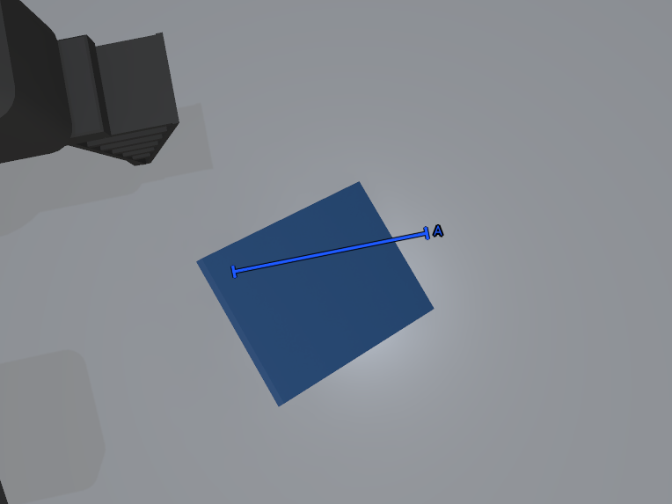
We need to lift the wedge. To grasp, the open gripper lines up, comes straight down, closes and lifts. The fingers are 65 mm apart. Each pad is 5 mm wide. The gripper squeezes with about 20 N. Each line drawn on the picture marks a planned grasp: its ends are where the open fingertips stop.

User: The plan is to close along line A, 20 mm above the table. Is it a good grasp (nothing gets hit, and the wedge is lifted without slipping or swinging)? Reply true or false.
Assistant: false
